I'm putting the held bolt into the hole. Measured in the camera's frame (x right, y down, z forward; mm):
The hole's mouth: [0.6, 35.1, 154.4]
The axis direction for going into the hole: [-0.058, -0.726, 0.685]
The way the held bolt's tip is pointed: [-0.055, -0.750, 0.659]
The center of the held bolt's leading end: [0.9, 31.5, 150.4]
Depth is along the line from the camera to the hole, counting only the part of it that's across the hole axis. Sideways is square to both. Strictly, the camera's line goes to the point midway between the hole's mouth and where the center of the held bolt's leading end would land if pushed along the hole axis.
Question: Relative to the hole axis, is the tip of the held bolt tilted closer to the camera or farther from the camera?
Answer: Closer
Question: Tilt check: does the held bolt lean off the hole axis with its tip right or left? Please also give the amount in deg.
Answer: 0°
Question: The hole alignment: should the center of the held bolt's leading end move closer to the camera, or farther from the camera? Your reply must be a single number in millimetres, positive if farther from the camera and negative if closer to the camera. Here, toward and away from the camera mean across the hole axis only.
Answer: 5.3
